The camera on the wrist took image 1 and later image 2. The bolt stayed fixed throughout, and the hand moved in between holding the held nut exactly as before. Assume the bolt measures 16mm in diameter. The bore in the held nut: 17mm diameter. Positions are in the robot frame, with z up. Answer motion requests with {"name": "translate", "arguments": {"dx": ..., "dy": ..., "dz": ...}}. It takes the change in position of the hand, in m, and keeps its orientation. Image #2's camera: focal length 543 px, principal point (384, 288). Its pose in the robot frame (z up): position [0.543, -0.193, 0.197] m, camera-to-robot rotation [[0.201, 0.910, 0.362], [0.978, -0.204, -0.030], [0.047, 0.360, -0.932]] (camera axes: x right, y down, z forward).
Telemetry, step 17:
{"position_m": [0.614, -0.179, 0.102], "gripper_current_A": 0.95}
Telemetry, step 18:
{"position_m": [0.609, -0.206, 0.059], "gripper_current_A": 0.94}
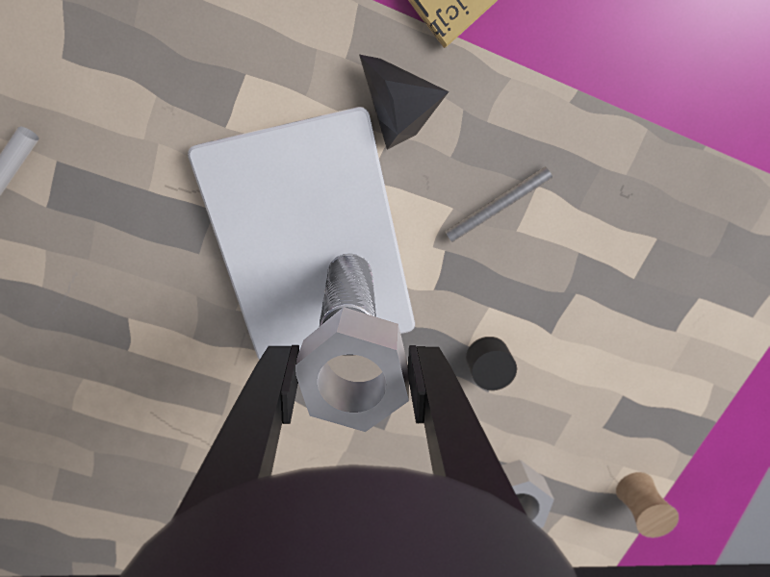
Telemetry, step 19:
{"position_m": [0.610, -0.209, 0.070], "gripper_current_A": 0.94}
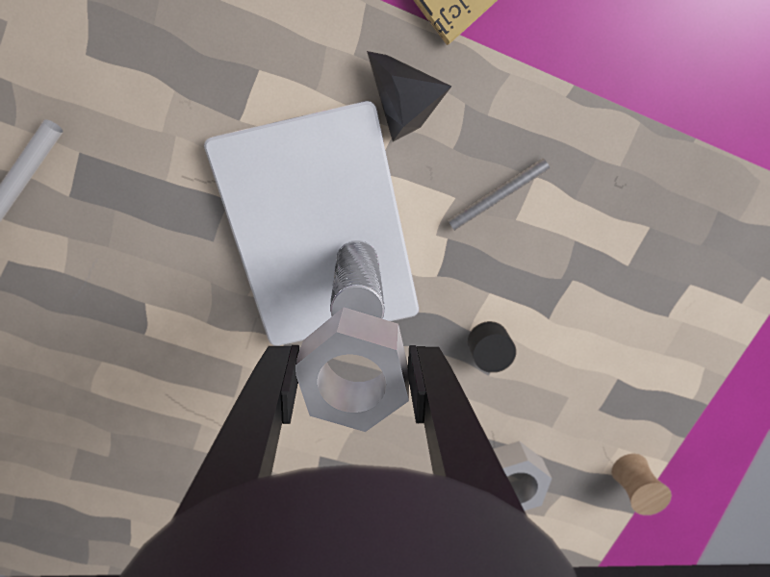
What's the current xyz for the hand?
[0.610, -0.209, 0.070]
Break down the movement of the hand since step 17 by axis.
[-0.004, -0.030, -0.032]
